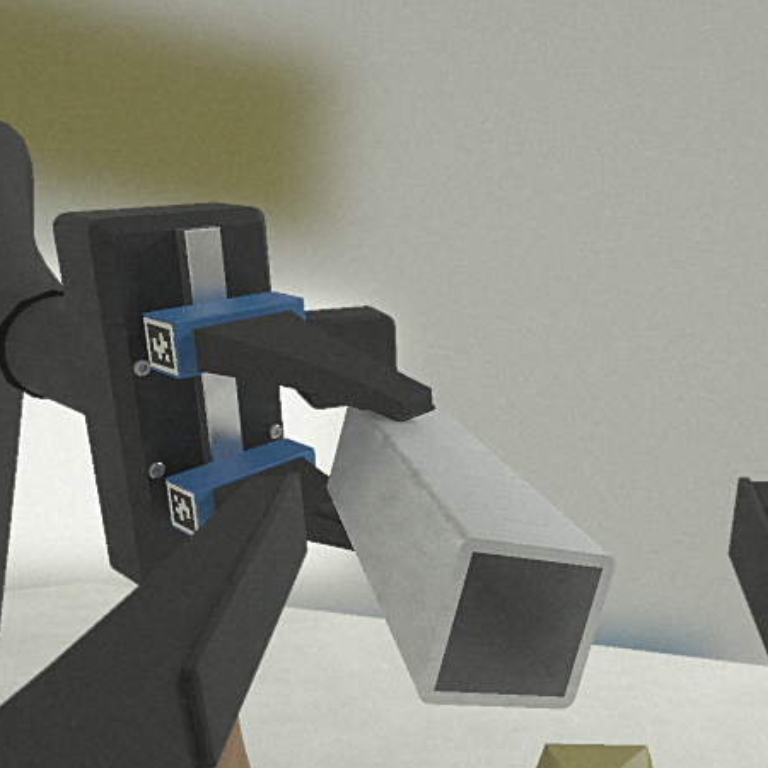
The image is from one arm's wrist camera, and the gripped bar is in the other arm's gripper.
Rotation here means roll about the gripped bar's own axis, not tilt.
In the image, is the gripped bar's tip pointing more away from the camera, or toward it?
toward

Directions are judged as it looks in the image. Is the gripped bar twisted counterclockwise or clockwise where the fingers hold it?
clockwise

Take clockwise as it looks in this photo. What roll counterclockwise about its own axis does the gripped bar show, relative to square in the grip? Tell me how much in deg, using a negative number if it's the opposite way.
-18

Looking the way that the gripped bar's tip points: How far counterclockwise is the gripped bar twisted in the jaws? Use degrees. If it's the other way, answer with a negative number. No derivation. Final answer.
18
